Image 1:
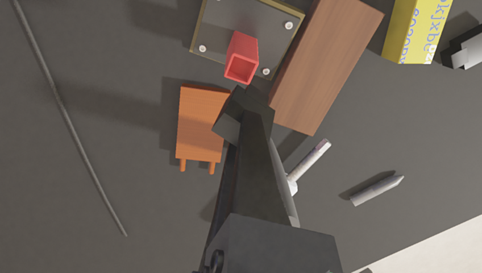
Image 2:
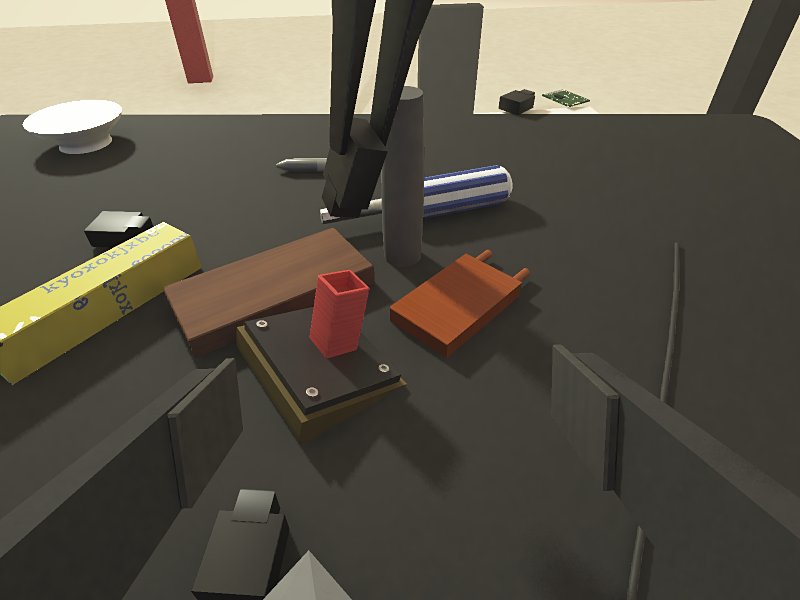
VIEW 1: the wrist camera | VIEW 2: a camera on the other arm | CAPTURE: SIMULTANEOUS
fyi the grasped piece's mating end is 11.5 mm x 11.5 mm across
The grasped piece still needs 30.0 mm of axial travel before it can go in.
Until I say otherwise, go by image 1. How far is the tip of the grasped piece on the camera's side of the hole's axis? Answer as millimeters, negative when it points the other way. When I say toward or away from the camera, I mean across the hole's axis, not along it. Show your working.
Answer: Image 1: tip at (253, 97), hole at (240, 69)
Image 2: tip at (339, 208), hole at (343, 281)
Let g be the gap along the axis, d the offset away from image 1's camera, and s the offset to the right in image 1
s ≈ 6.4 mm
In image 1 it looks 12.9 mm out along the axis: 0.48 g + 0.88 d - 0.04 s = 12.9
In image 2 it looks 26.9 mm out along the axis: 0.86 g + 0.44 d + 0.27 s = 26.9
Solving: g = 30.0 mm, d = -1.4 mm
Final answer: 1.4
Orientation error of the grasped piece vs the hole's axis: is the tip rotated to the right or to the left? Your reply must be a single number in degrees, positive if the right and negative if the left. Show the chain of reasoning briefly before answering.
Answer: Tip at (253, 97)
10 mm back along its center line: (249, 108)
If it were straight, that would be at (253, 110)
The difference has a component of 4.0 px to the left
At about 2.19 px/mm, that's 4.0 / 2.19 = 1.8 mm
Its tail end leans asin(1.8 / 10) = 10° that way, so its tip points to the right
Final answer: 10
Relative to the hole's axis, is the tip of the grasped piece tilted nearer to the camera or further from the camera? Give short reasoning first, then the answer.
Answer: If it were straight, the grasped piece would be seen about 34° from end-on
It's seen about 31° from end-on
Its tail end leans 34 - 31 = 3° nearer to the camera, so its tip points further from the camera
Final answer: further
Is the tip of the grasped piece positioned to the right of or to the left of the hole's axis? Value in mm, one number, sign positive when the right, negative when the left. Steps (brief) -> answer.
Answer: Tip at (253, 97), hole at (240, 69)
Gap along the axis ≈ 30.0 mm
Pushed straight in, it lands at (252, 67)
Its miss has a component of 11.3 px to the right
Scale that way ≈ 1.76 px/mm
Offset = 11.3 / 1.76 = 6.4 mm
Final answer: 6.4
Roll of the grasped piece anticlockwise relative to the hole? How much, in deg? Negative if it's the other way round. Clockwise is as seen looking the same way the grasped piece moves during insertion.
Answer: -12
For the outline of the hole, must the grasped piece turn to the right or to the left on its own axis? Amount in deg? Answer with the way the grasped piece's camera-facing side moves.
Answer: 12 degrees left
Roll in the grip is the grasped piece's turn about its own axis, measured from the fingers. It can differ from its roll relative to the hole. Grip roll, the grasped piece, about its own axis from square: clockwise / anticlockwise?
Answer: clockwise
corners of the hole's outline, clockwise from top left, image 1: (234, 55), (256, 63), (247, 82), (226, 75)
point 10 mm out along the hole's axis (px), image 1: (240, 78)
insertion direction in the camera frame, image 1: [0.02, -0.67, 0.74]
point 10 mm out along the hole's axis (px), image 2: (347, 260)
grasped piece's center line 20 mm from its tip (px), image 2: (353, 161)
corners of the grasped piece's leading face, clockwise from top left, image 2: (322, 198), (348, 200), (357, 217), (330, 216)
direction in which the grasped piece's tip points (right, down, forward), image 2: [-0.32, 0.70, 0.63]
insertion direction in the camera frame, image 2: [-0.21, 0.82, 0.53]
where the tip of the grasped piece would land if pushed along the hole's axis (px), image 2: (329, 276)
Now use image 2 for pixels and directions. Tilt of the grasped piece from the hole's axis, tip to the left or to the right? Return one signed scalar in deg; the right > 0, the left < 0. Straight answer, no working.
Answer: -7
